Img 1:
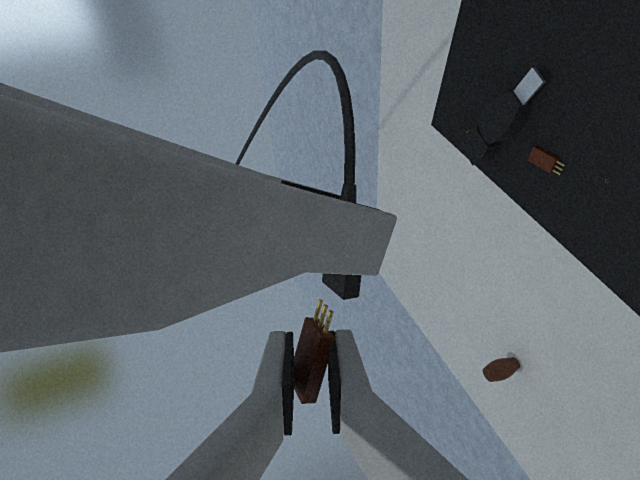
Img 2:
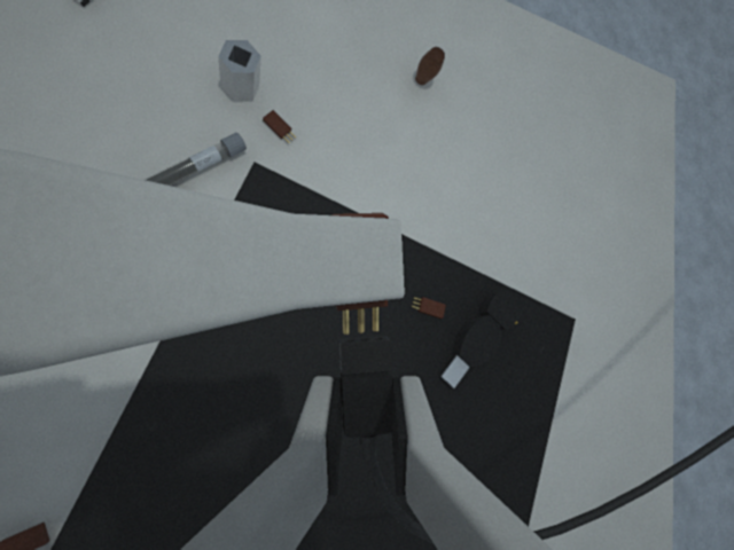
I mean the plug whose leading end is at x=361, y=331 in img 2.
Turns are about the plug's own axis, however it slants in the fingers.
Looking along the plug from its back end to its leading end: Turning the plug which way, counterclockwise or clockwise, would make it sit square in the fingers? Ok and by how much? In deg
Counterclockwise, 22 degrees
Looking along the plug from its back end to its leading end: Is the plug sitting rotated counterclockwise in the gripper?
No
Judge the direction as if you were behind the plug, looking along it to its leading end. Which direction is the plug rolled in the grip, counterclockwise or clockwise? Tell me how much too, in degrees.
Clockwise, 22 degrees
